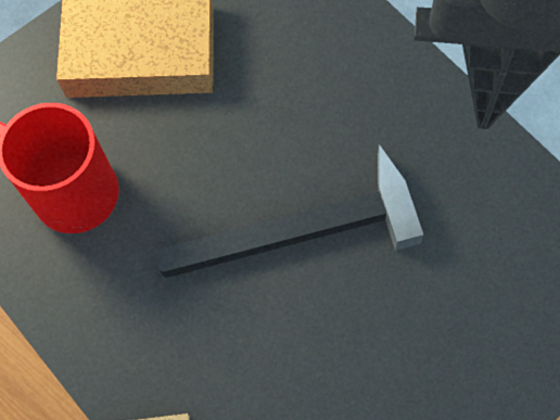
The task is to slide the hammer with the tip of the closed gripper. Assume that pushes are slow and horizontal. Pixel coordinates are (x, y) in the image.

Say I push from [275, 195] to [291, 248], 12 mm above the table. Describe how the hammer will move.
It slides, and turns counterclockwise by about 20° (seen from above).
